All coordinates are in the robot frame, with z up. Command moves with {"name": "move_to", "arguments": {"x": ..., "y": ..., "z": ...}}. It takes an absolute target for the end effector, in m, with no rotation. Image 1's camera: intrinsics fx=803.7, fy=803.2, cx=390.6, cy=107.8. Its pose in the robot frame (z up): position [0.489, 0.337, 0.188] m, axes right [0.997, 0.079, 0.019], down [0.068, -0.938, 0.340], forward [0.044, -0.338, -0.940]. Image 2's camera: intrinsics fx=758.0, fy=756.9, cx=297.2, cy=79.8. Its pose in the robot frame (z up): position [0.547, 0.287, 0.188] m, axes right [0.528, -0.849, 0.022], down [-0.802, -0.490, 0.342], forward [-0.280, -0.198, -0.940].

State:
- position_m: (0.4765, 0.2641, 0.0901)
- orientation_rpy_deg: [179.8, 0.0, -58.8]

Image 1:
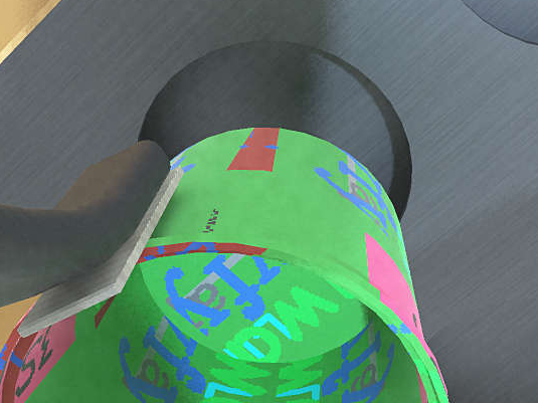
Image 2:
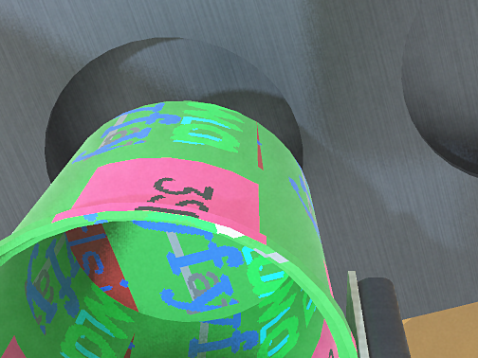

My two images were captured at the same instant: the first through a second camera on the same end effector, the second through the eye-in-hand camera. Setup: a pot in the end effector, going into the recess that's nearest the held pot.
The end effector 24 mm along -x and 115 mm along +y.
{"name": "move_to", "arguments": {"x": 0.4525, "y": 0.3791, "z": 0.0901}}
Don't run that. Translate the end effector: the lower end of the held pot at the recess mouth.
{"name": "move_to", "arguments": {"x": 0.4748, "y": 0.2690, "z": 0.0677}}
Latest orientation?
[179.8, 0.0, -58.8]
